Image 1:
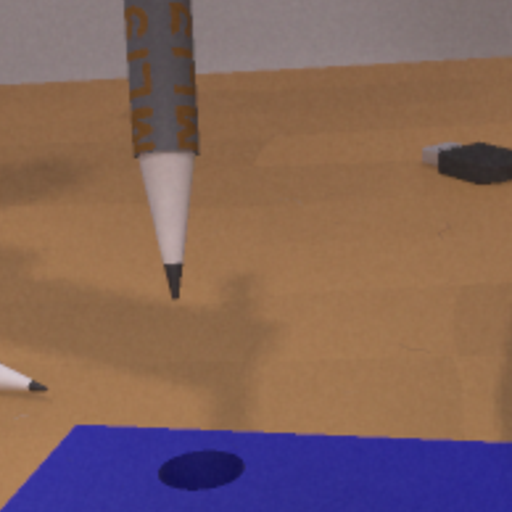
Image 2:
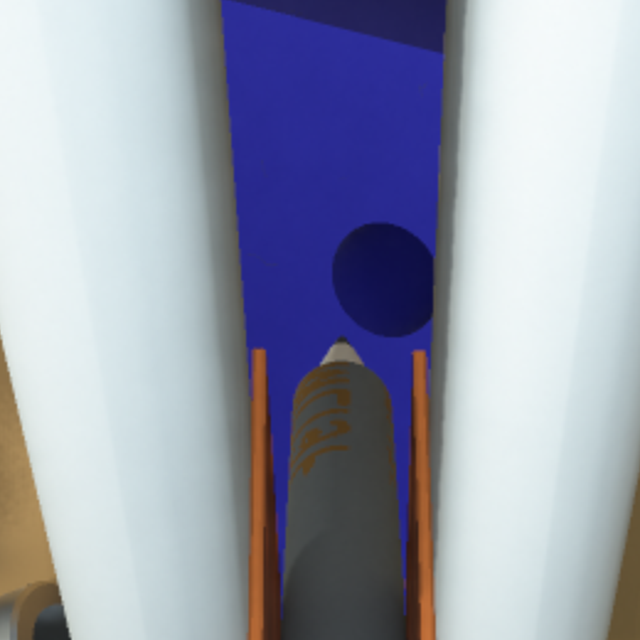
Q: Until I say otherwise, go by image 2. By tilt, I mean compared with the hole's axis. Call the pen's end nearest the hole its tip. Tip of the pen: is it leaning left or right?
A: Left.
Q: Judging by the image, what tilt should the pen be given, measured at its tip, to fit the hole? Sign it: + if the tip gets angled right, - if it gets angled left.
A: 21°
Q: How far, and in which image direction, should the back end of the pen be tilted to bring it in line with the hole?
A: 21° to the left
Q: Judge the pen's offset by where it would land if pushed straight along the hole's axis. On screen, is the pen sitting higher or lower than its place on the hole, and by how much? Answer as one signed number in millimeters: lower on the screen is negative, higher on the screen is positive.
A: +1.5 mm
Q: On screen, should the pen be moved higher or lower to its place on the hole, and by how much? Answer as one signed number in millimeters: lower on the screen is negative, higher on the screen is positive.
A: -1.5 mm
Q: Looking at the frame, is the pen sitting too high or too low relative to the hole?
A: Too high
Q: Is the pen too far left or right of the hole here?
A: right
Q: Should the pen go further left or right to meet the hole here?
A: left
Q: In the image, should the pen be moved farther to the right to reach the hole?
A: No
